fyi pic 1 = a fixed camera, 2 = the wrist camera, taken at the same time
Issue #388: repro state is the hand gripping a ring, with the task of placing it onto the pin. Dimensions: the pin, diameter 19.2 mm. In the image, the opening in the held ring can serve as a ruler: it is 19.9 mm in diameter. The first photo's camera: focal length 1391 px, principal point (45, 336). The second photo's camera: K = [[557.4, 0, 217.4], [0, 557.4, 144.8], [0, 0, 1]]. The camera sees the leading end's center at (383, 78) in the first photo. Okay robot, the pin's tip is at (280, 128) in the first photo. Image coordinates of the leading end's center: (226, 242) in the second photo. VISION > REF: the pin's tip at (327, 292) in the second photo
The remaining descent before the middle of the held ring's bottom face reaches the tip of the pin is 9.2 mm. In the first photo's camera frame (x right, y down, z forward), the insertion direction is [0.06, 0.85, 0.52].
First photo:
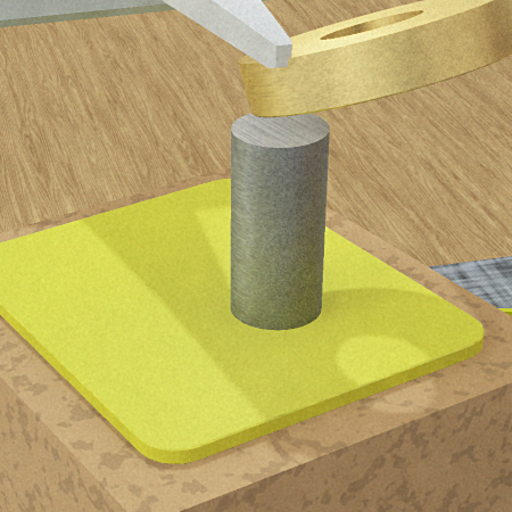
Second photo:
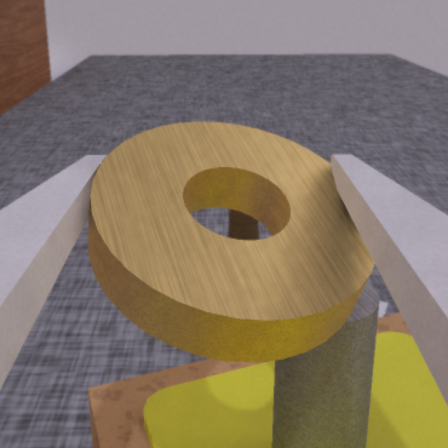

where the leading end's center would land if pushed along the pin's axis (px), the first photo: (380, 123)
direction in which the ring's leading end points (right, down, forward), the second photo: [-0.18, 0.81, 0.56]
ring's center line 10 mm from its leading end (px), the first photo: (371, 27)
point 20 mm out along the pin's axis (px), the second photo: (333, 195)
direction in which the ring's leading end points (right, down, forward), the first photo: [0.27, 0.93, 0.24]

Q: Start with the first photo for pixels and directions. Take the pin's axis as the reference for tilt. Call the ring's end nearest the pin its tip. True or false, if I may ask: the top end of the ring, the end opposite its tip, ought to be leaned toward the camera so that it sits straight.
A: True
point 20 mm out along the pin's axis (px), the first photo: (282, 29)
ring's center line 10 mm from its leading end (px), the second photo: (236, 203)

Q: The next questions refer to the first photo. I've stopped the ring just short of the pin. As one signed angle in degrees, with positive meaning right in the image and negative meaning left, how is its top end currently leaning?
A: -15°

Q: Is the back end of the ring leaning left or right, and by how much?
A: Left, 15°
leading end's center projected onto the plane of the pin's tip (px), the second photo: (226, 284)

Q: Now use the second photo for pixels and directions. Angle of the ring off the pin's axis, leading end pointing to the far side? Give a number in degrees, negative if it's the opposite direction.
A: 17

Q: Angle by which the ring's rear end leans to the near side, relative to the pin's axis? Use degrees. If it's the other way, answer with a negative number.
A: 17
